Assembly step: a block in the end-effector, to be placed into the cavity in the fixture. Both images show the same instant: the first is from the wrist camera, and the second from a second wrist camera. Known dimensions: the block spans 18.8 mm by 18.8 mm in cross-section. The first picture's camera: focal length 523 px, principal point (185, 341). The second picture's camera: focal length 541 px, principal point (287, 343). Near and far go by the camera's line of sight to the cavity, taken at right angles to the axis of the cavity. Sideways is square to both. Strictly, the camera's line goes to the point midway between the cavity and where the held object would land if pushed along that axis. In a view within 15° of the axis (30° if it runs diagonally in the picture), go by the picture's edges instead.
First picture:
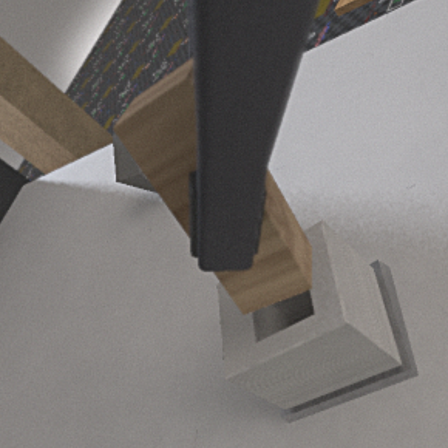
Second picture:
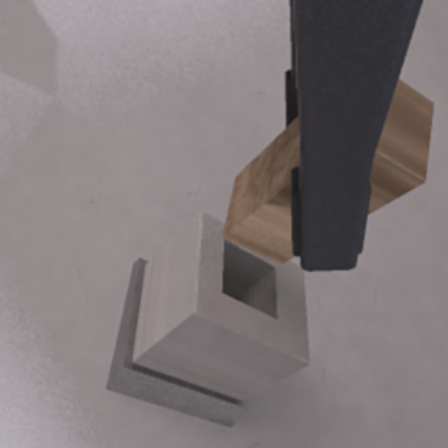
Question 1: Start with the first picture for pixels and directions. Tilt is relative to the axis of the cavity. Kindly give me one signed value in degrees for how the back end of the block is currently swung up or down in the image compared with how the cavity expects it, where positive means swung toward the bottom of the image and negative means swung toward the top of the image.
-18°
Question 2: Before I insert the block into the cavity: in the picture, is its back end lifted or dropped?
Lifted
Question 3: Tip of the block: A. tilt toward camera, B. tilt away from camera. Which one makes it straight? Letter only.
B
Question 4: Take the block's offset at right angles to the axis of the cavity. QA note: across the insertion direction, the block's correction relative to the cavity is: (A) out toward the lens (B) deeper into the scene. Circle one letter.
B
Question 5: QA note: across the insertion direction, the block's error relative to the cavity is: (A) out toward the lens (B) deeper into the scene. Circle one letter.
A
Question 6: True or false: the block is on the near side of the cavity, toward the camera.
True
